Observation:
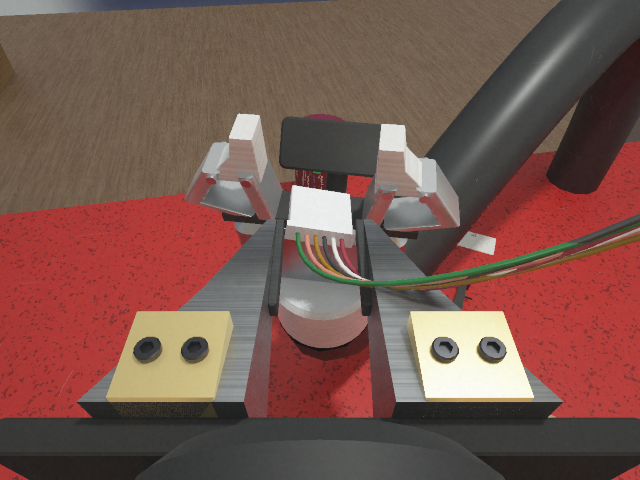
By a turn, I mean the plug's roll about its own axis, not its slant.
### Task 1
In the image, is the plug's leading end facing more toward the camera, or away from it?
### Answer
away

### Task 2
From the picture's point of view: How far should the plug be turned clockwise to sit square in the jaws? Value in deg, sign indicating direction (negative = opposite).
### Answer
-11.5

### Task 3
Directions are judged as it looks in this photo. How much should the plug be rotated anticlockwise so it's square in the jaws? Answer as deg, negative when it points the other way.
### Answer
11.5

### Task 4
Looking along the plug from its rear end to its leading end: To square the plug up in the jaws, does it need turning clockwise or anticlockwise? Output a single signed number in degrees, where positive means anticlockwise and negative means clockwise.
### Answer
11.5

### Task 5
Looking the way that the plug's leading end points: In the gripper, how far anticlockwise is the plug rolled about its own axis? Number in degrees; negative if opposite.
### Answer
-11.5
